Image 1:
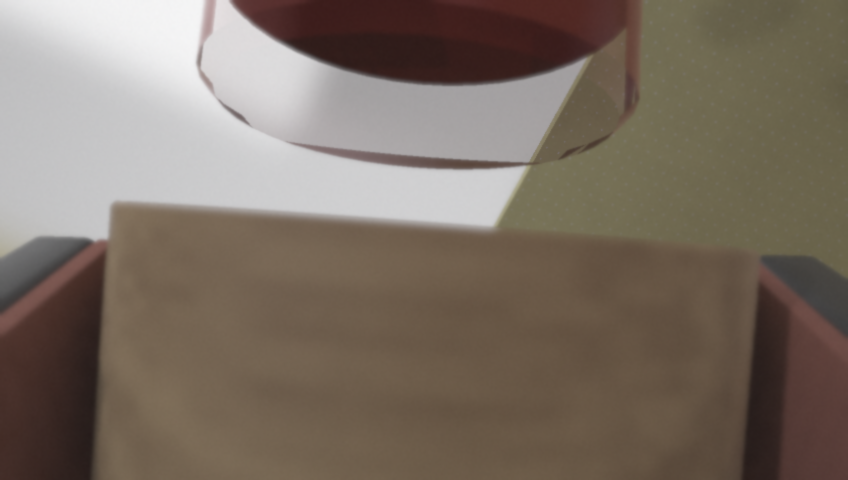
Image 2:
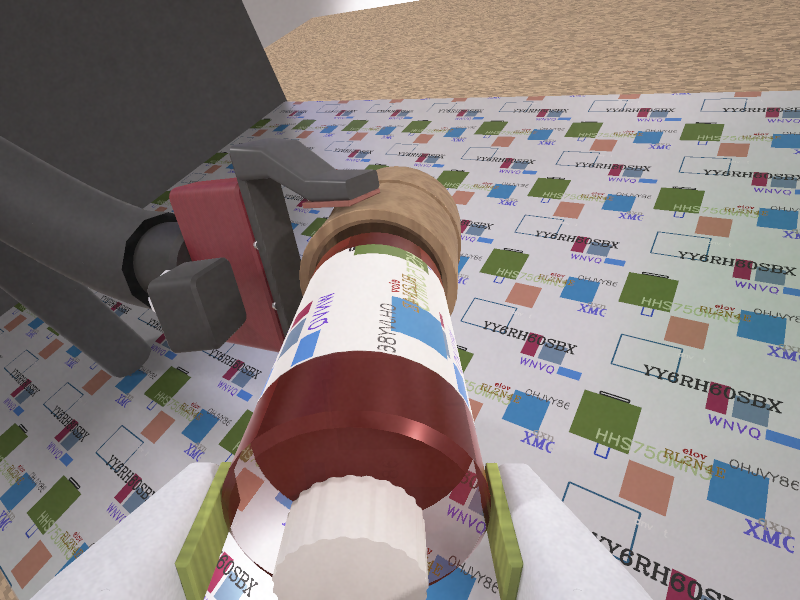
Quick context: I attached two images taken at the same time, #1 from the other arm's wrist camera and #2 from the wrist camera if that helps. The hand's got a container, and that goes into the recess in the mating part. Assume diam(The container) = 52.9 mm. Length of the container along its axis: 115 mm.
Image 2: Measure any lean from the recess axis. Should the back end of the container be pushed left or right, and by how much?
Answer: Left, 6.3°
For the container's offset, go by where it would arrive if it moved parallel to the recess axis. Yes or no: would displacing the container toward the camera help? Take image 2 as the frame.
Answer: No
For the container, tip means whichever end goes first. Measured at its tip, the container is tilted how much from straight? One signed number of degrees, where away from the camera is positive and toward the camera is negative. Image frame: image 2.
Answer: +3.6°
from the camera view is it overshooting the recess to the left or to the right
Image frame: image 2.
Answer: to the right
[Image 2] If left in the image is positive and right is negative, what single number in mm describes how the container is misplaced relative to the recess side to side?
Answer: -1 mm
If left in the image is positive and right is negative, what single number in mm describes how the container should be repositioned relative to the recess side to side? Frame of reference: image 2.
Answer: +1 mm
